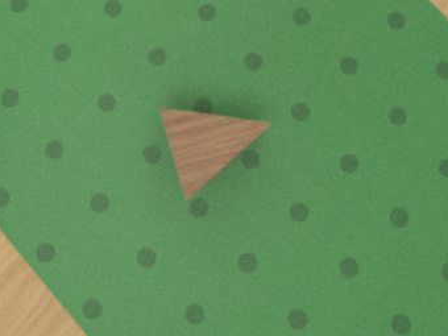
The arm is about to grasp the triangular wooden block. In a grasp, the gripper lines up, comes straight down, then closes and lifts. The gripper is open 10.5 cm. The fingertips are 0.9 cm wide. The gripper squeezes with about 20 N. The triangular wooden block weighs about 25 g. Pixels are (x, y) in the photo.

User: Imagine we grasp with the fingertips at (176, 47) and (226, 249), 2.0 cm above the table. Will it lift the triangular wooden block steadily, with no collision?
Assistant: Yes
